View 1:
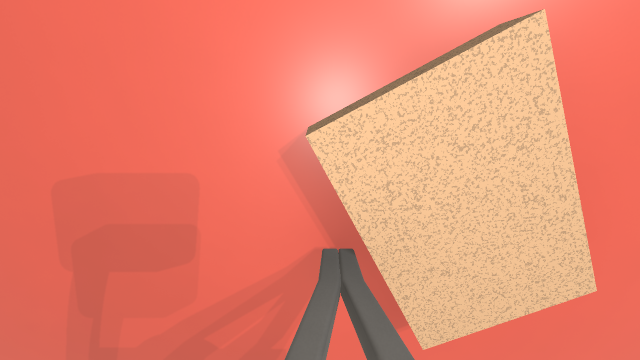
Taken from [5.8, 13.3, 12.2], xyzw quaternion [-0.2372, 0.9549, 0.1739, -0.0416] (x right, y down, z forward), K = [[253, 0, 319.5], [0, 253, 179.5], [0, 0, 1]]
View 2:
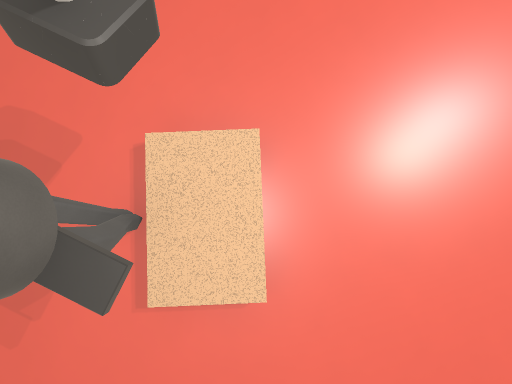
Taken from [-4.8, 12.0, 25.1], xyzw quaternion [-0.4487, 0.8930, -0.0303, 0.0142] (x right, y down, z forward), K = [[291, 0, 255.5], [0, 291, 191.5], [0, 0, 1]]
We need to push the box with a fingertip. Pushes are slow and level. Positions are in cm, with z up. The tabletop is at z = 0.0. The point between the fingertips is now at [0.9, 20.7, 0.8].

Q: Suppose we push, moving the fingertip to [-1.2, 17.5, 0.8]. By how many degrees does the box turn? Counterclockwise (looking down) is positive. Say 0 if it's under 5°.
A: 0

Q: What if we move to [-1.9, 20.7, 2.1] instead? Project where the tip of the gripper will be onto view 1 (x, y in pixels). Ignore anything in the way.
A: [386, 295]

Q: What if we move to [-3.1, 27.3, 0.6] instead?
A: [340, 353]
